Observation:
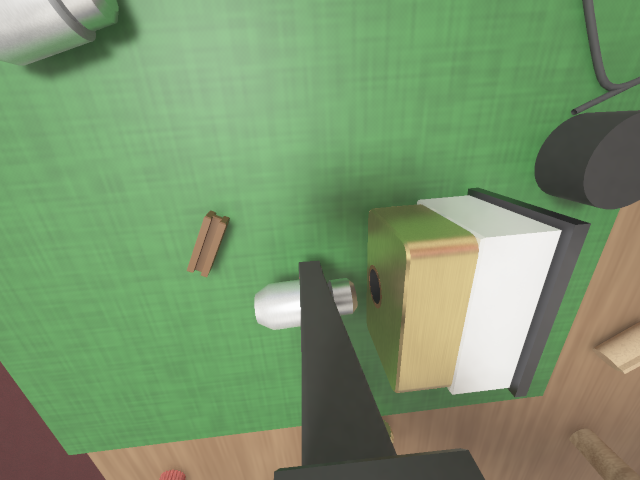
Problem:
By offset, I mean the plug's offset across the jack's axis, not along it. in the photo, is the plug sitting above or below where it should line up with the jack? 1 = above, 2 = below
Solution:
2
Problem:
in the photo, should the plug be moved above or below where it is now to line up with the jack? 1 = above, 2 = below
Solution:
1
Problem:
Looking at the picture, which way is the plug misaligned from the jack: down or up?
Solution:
Down
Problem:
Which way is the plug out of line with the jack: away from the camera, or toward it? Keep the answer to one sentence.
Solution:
It is out of line toward the camera.
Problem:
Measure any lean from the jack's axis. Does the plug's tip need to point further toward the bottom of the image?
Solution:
Yes
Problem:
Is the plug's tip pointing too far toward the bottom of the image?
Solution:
No
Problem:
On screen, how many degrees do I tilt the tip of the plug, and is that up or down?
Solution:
2°, down
